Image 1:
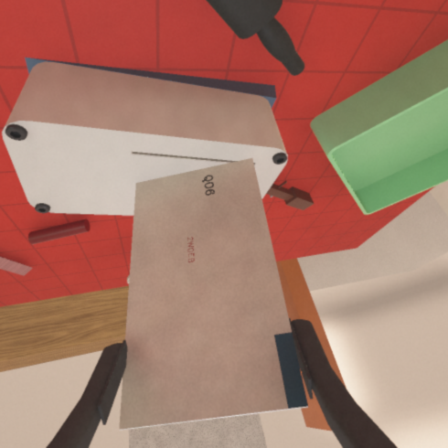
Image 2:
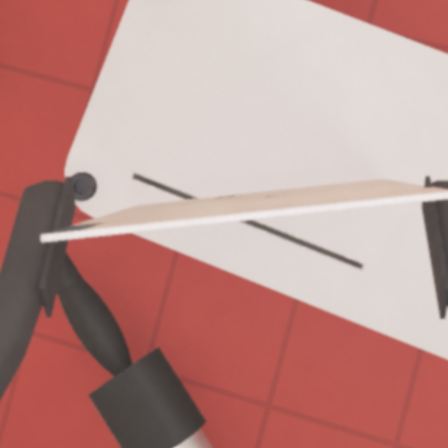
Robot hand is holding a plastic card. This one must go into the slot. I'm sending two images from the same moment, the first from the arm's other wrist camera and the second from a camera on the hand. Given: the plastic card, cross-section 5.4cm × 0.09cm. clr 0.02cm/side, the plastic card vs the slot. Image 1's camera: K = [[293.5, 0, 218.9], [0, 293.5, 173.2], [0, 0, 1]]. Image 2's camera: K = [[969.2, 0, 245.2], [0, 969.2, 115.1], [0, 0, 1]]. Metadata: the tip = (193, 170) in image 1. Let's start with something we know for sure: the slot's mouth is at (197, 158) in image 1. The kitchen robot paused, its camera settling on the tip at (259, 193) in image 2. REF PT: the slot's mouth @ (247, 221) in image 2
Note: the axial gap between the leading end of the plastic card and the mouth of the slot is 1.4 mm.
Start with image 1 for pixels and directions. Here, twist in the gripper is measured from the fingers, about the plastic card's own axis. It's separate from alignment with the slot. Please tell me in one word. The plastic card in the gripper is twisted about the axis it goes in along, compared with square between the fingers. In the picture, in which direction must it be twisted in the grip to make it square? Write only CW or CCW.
CW
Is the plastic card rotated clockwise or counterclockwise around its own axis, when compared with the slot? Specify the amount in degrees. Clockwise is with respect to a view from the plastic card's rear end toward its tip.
28° counterclockwise
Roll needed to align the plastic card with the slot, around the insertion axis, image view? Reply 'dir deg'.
cw 28
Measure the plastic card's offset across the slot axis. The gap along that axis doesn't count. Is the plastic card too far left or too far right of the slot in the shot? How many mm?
Left, 2 mm
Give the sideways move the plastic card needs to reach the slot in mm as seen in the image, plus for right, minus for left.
+2 mm
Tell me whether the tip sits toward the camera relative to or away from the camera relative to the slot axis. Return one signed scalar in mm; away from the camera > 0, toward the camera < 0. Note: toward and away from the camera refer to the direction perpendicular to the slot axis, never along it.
6
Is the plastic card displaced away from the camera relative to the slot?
Yes
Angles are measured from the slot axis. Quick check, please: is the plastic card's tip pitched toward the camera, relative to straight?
Yes
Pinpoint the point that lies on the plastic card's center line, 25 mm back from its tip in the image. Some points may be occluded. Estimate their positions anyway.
(196, 221)
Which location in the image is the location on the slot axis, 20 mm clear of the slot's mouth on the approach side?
(200, 197)
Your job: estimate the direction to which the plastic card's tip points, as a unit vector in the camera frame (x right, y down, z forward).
[-0.11, -0.81, 0.58]
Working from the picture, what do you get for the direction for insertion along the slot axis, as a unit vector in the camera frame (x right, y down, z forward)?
[-0.12, -0.79, 0.61]
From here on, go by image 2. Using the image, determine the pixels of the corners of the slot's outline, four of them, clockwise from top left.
(137, 174), (359, 262), (357, 268), (135, 180)
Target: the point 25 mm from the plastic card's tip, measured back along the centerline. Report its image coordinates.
(257, 198)
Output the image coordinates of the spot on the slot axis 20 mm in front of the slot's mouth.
(242, 230)
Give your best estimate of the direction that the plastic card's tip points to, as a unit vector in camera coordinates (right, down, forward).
[0.04, 0.05, 1.00]
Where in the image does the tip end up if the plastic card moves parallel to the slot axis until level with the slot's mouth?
(260, 193)
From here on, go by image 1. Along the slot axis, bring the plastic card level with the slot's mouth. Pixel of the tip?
(193, 168)
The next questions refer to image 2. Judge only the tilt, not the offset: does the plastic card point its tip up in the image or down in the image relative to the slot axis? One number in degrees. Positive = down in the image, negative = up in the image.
2
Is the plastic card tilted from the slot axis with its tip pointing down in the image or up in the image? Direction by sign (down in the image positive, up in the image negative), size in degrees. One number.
2
